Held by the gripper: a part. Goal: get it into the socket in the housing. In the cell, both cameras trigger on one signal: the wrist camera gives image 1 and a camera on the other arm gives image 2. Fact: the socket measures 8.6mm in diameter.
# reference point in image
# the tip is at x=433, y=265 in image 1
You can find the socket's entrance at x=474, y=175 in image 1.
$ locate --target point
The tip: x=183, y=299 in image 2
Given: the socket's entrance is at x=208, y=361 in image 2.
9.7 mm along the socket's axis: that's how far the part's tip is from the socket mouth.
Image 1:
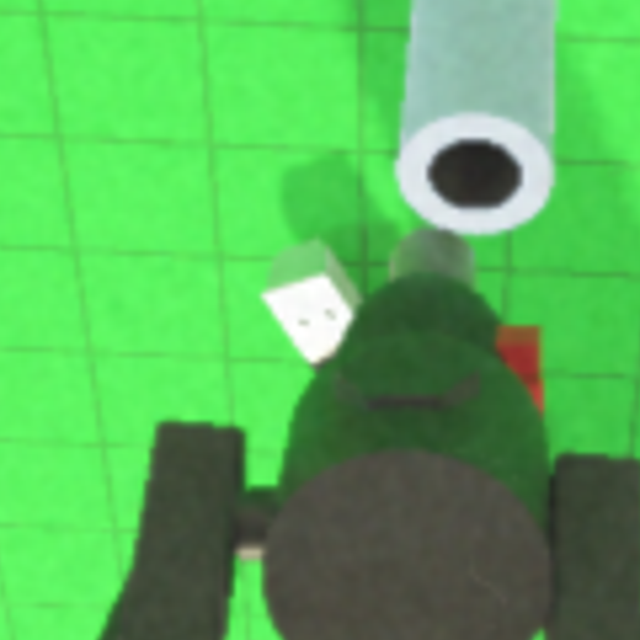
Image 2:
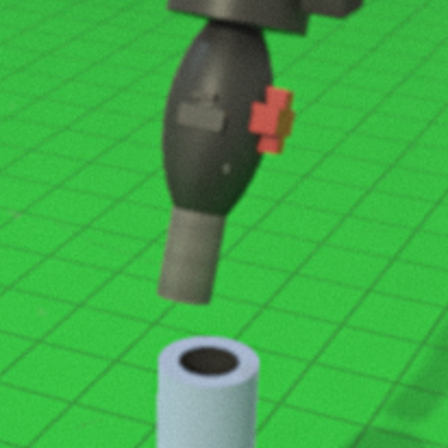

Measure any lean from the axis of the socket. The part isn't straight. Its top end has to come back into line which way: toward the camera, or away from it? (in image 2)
toward
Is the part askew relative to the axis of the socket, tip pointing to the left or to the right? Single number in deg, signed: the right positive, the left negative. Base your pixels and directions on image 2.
-9
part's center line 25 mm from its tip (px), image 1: x=423, y=383
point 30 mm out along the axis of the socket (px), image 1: x=460, y=422
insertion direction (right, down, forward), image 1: [0.04, -0.76, 0.65]
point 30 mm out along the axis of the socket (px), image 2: x=215, y=158
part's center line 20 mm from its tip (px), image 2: x=211, y=152
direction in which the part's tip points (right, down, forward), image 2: [-0.19, 0.98, 0.09]
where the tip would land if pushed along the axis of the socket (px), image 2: x=181, y=362
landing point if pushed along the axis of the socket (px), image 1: x=438, y=191
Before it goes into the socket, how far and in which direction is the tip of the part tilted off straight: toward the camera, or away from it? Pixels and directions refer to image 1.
22° away from the camera
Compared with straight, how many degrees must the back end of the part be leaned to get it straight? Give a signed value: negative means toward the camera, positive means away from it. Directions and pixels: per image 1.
+22°
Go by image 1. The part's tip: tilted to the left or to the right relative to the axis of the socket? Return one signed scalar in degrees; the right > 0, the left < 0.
0
